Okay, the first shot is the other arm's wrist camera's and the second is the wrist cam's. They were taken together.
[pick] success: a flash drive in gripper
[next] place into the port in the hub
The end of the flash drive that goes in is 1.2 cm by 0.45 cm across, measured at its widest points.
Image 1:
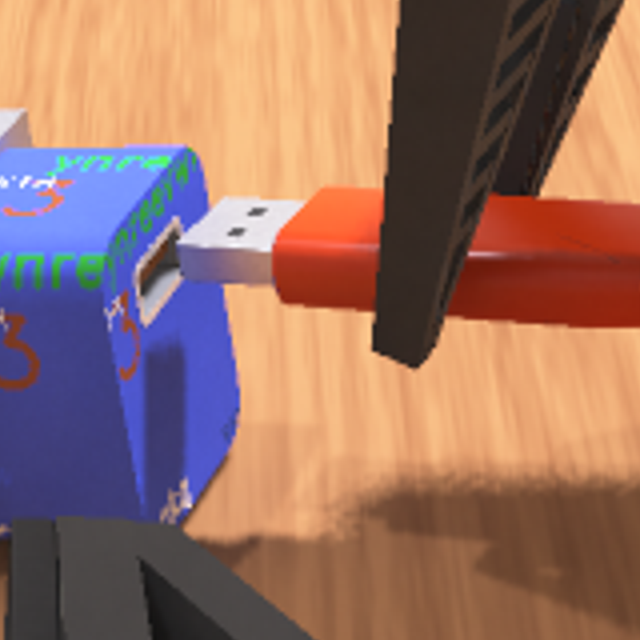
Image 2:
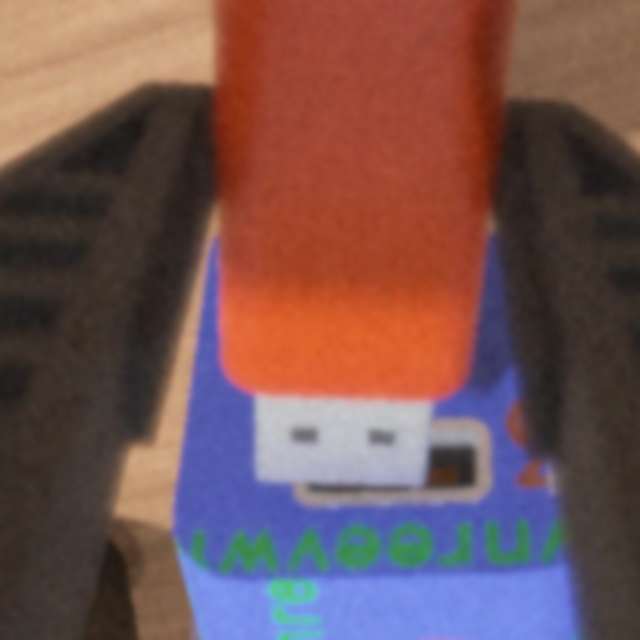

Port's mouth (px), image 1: [160, 271]
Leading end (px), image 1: [201, 238]
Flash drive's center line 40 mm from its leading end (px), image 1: [553, 261]
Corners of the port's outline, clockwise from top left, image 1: [176, 223], [184, 266], [144, 319], [136, 275]
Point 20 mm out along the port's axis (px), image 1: [338, 272]
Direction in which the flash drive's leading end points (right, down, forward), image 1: [-0.88, -0.08, 0.47]
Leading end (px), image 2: [341, 458]
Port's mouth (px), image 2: [392, 461]
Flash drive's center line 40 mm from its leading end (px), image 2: [363, 32]
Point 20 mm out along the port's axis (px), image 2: [374, 283]
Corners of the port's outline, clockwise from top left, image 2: [310, 435], [476, 430], [478, 489], [306, 494]
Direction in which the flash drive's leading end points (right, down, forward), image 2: [-0.08, 0.77, 0.63]
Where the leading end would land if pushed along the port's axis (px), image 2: [346, 489]
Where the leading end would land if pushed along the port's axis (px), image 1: [168, 237]
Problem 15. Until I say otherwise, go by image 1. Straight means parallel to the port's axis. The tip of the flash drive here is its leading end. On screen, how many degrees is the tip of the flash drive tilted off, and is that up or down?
3°, up
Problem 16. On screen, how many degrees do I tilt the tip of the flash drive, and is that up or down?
3°, down
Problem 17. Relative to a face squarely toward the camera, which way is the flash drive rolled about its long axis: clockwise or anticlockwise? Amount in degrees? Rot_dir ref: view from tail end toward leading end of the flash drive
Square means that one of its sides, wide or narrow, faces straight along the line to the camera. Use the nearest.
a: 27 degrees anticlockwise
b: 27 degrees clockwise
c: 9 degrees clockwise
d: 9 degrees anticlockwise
a
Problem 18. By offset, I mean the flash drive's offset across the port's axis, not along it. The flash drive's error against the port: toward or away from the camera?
Away
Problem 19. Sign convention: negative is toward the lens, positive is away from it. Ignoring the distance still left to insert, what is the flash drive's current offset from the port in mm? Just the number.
2.1
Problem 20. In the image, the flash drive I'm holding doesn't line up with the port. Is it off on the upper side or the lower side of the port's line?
upper
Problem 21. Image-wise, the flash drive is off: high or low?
High
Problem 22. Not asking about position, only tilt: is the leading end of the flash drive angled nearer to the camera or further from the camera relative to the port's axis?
Further
